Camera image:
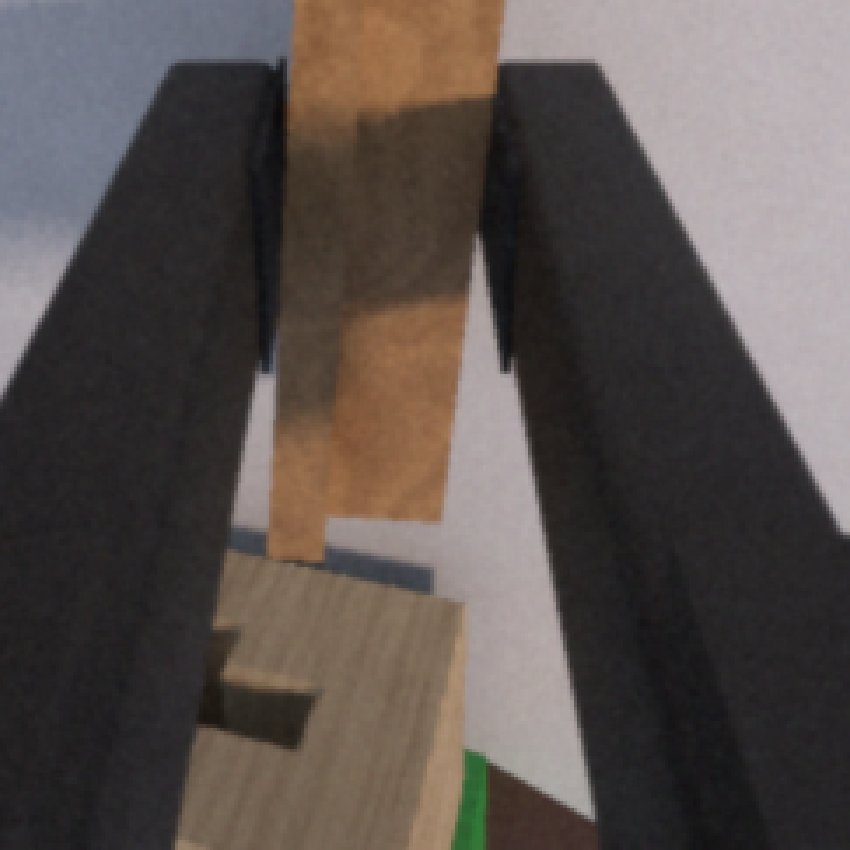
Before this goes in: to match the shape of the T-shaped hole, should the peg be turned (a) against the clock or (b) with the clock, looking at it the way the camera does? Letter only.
b
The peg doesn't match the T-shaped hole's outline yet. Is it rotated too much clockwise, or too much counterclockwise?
It's rotated too much counterclockwise.
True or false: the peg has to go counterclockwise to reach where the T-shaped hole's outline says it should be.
False.
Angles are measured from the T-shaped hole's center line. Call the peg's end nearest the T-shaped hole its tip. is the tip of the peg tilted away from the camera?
yes
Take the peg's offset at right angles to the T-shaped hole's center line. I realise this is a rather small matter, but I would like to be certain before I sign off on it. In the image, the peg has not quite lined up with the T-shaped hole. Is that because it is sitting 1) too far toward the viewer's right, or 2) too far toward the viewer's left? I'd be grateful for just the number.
1
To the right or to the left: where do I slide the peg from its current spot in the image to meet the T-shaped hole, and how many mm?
To the left, 16.3 mm
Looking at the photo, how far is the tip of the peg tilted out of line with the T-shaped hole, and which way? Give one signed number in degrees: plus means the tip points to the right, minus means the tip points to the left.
-4°
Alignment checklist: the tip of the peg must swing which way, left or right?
right
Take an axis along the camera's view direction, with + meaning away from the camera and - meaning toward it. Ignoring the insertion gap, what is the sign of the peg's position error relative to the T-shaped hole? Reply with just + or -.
-
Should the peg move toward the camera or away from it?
away
